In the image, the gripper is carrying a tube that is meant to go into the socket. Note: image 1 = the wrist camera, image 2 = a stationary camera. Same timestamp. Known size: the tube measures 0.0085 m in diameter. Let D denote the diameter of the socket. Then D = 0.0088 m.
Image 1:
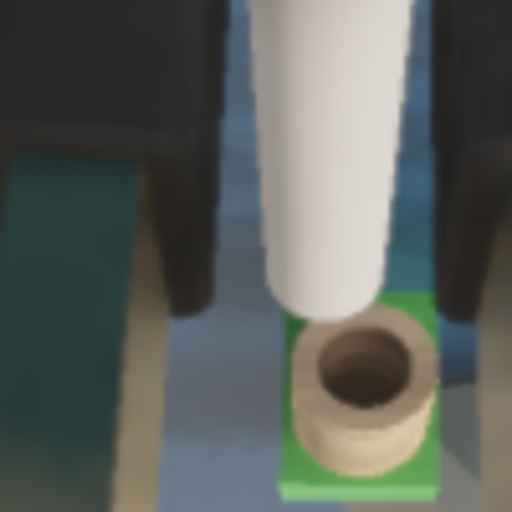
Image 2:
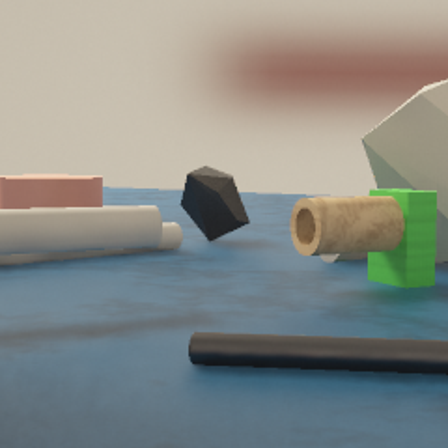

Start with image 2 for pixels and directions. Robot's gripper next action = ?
Move the tube 1.4 mm toward the bottom of the picture and 4.0 mm further from the camera. Then push it straight in.
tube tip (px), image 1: (324, 269)
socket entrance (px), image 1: (365, 366)
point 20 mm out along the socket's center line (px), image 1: (370, 312)
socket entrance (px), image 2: (305, 226)
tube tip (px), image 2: (154, 226)
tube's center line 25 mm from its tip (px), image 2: (31, 230)
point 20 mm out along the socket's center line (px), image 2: (226, 230)
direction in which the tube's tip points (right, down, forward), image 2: [0.85, -0.05, 0.53]
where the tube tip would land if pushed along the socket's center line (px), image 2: (314, 220)
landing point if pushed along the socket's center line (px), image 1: (322, 383)
